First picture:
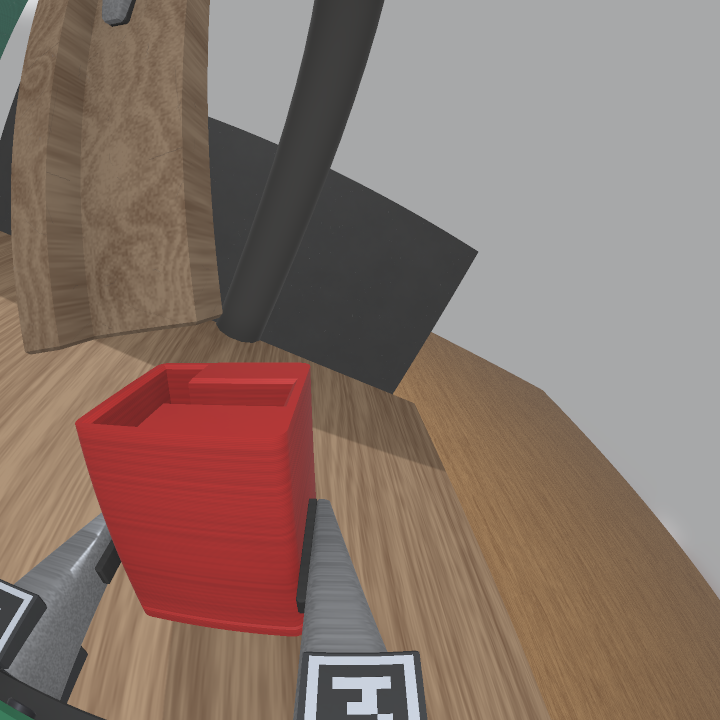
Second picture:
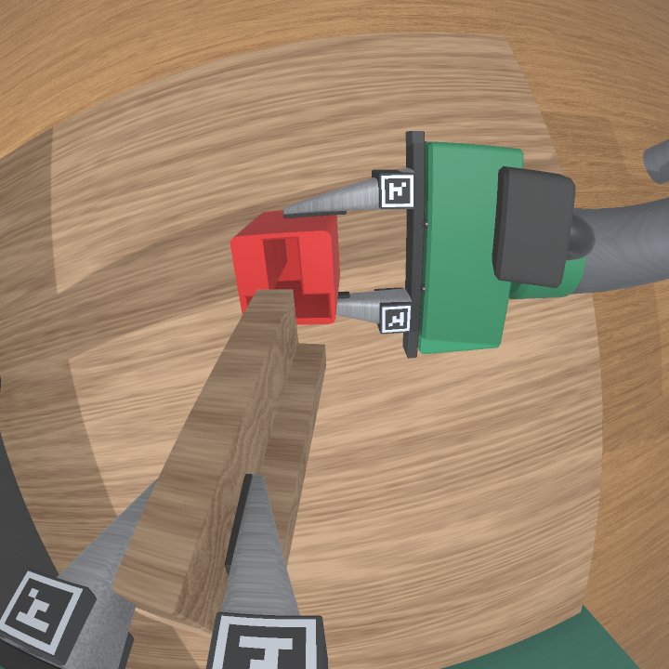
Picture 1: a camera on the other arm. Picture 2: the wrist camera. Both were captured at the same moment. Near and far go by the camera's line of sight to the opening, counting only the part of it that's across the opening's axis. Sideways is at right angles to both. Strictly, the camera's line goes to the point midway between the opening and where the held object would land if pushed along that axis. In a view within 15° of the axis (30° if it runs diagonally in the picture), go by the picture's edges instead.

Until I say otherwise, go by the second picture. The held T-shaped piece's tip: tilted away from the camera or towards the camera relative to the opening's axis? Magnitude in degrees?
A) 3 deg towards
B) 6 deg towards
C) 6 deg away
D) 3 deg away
B
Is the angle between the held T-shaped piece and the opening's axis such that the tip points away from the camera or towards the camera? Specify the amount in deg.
6 deg towards
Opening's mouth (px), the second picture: (283, 281)
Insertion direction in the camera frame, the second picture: [0.07, -0.51, 0.86]
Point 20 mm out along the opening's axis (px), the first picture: (195, 297)
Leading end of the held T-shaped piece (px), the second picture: (280, 327)
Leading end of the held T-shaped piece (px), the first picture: (137, 330)
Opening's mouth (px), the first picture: (204, 390)
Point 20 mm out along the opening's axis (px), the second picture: (274, 300)
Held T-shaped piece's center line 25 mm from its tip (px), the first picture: (125, 219)
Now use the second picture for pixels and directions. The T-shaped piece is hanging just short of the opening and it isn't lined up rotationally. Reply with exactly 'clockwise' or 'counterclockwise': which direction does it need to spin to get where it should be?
counterclockwise
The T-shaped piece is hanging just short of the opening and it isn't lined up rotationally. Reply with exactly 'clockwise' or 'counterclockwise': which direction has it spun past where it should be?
clockwise
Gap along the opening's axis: 13.3 mm
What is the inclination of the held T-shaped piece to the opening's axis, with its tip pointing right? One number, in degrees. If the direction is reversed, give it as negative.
1
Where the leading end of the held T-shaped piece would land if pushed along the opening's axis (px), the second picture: (285, 313)
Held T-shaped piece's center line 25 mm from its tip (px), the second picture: (265, 366)
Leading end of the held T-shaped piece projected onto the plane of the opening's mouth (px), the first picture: (145, 387)
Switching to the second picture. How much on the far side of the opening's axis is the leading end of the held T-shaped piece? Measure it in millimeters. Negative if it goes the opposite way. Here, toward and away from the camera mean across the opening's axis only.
14.1
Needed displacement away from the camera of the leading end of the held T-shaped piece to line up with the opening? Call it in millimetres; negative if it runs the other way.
-14.1
